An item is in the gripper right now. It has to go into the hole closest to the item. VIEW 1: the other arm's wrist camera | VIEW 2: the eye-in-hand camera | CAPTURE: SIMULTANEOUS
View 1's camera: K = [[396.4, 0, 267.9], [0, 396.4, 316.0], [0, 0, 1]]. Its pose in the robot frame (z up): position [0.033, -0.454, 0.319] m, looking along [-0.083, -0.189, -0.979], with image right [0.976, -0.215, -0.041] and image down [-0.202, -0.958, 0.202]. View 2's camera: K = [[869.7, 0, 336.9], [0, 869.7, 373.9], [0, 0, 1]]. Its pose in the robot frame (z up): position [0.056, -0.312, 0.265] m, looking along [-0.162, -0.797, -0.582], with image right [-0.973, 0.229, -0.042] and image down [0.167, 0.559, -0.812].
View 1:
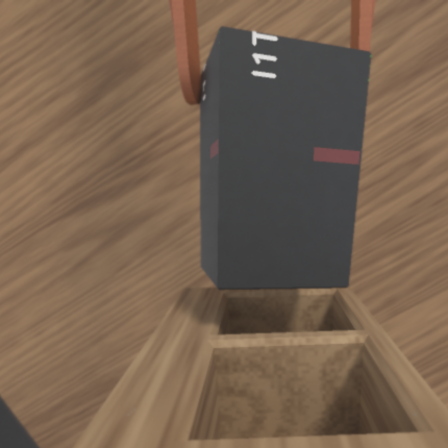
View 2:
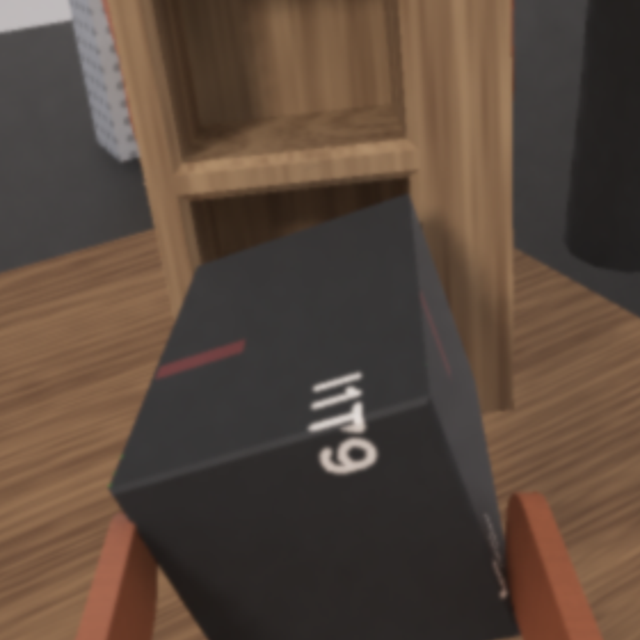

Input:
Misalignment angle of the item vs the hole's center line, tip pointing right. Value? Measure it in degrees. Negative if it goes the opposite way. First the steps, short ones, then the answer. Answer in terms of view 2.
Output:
Tip at [340, 324]
50 mm back along its center line: [331, 467]
If it were straight, that would be at [351, 449]
The difference has a component of 21.1 px left
At about 5.99 px/mm, that's 21.1 / 5.99 = 3.5 mm
Its tail end leans asin(3.5 / 50) = 4° that way, so its tip points right
Answer: +4

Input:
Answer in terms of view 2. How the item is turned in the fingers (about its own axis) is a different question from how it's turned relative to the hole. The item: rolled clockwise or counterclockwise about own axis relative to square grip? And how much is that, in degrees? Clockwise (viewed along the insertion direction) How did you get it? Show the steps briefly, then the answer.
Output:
Across its tip, its midline runs from [245, 354] to [440, 292]
Square in the fingers, that would run from [237, 325] to [445, 322]
So it's rolled about 19° counterclockwise
Answer: Counterclockwise, 19°

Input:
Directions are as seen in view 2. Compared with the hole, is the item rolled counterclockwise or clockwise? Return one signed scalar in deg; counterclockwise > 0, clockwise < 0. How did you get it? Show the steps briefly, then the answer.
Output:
Across its tip, its midline runs from [245, 354] to [440, 292]
Matched to the hole, that would run from [238, 331] to [445, 316]
So it's rolled about 15° counterclockwise
Answer: +15

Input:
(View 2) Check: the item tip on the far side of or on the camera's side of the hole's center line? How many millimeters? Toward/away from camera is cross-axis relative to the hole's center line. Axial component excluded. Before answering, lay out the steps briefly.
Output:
View 2: tip at [340, 324], hole at [311, 294]
View 1: tip at [267, 277], hole at [283, 308]
Let g be the gap along the axis, d the offset away from view 2's camera, and s the offset to the right in view 2
s ≈ 6.1 mm
In view 2 it looks 6.4 mm out along the axis: 0.38 g + 0.92 d - 0.04 s = 6.4
In view 1 it looks 12.3 mm out along the axis: 0.95 g + 0.31 d = 12.3
Solving: g = 12.2 mm, d = 2.2 mm
Answer: Far side, 2.2 mm

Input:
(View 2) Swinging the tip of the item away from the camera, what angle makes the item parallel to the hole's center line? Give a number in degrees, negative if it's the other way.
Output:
+4

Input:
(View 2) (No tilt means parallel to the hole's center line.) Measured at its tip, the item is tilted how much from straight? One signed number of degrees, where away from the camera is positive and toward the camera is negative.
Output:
-4°

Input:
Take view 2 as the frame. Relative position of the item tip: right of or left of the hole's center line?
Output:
Right

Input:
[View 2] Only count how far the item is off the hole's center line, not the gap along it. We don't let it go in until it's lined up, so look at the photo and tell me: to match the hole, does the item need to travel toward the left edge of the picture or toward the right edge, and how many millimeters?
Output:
Toward the left edge, 6.1 mm

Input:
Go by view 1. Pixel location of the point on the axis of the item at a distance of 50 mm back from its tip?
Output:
[273, 139]

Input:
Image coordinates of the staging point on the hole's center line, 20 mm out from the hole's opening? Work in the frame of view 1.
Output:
[282, 258]

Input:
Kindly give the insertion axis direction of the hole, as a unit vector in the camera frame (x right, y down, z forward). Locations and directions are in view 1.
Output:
[0.03, 0.94, 0.33]

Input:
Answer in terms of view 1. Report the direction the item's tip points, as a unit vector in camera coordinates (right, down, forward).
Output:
[-0.04, 0.96, 0.26]

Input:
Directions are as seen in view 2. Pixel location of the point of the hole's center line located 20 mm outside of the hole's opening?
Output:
[312, 331]

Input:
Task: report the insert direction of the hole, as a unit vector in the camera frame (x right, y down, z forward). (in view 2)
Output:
[-0.03, -0.47, 0.88]

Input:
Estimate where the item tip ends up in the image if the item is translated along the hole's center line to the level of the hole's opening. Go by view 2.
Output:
[338, 301]

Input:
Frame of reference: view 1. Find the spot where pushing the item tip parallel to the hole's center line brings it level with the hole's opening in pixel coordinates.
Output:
[268, 306]

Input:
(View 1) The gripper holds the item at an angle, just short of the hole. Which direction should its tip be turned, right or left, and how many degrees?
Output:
Right, 4 degrees
